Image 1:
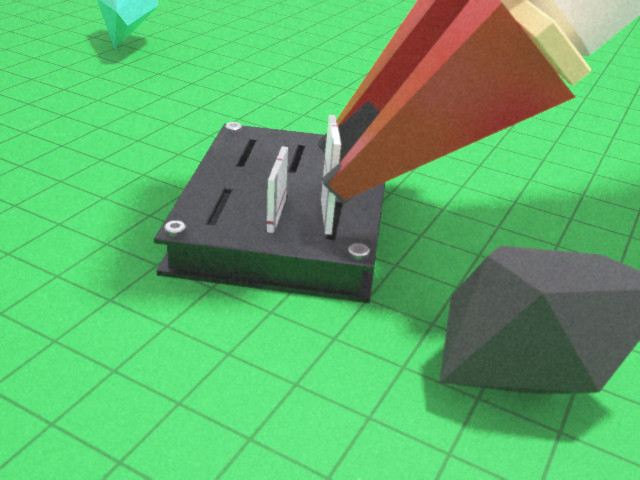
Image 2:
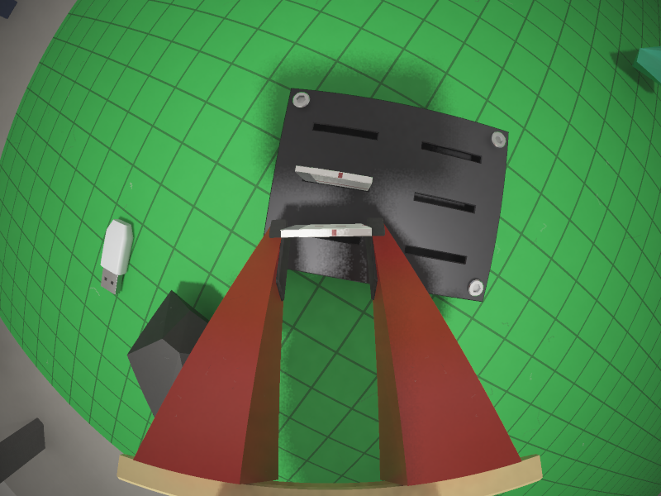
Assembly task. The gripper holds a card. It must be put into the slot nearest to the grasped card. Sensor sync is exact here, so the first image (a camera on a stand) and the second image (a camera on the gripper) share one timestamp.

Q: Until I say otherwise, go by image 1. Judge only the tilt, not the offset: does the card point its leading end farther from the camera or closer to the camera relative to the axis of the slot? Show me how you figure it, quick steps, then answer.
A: Leading end at (325, 216)
30 mm back along its center line: (334, 134)
If it were straight, that would be at (331, 136)
The difference has a component of 2.1 px farther from the camera
At about 1.36 px/mm, that's 2.1 / 1.36 = 1.5 mm
Its tail end leans asin(1.5 / 30) = 3° that way, so its leading end points closer to the camera
=> closer

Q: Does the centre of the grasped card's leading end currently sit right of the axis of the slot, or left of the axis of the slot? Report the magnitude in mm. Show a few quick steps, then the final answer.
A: Leading end at (325, 216), slot at (334, 219)
Gap along the axis ≈ 0.8 mm
Pushed straight in, it lands at (325, 218)
Its miss has a component of 9.1 px left
Scale that way ≈ 2.94 px/mm
Offset = 9.1 / 2.94 = 3.1 mm
=> 3.1 mm left

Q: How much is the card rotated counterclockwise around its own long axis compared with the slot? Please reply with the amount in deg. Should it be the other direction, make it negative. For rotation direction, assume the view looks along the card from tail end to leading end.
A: 11
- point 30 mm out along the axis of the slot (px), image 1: (341, 139)
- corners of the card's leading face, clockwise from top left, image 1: (320, 200), (326, 200), (331, 234), (324, 234)
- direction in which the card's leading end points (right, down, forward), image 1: [-0.08, 0.86, 0.51]
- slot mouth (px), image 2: (327, 235)
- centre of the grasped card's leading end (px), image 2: (328, 227)
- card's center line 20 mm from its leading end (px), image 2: (327, 230)
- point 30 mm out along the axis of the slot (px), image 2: (318, 240)
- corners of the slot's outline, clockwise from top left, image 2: (295, 226), (360, 237), (359, 244), (294, 233)
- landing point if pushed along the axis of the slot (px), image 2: (328, 227)

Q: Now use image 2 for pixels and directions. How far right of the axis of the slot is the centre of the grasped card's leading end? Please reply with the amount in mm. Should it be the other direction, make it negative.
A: 0.5

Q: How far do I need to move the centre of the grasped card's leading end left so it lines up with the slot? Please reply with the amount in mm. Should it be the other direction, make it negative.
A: 0.5
